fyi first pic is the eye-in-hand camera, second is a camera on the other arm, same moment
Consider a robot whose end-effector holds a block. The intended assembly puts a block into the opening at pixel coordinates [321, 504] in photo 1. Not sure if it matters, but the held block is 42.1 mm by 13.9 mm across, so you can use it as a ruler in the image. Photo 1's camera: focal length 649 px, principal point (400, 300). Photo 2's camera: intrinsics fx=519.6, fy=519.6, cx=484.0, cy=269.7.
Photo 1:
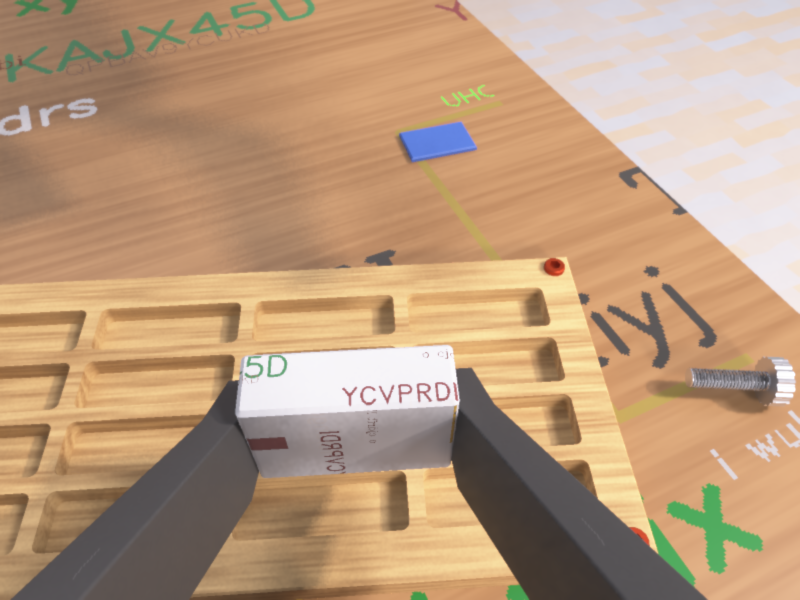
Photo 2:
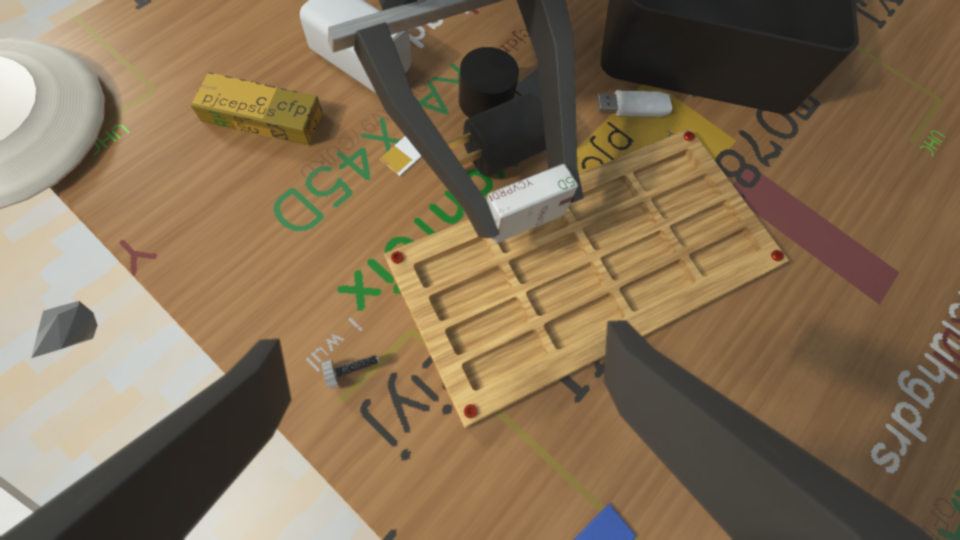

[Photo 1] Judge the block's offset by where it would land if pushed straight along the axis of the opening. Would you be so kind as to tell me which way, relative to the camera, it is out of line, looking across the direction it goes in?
Away from the camera
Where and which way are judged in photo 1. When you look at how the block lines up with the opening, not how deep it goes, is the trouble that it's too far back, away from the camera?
Yes
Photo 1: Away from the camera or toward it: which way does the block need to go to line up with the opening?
toward
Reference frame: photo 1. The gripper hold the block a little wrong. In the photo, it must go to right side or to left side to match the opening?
Left side
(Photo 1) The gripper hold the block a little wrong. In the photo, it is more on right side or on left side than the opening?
Right side
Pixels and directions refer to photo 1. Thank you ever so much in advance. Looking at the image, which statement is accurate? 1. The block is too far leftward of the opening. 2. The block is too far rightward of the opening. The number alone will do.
2
